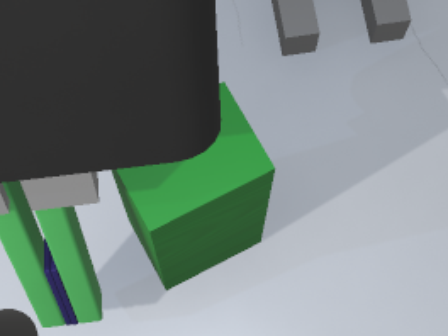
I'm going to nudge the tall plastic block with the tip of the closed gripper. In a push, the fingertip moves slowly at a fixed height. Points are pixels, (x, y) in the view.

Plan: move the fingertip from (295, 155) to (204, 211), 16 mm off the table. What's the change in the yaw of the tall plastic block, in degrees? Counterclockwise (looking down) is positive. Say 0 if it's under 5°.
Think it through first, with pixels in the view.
In the view, it goes mostly left.
The center of mass is at (191, 198). Projected to the push's height, it's at (193, 219).
The push's line passes through the center of mass.
Pushing left, through the center of mass, slides it with almost no turn.
Answer: 0
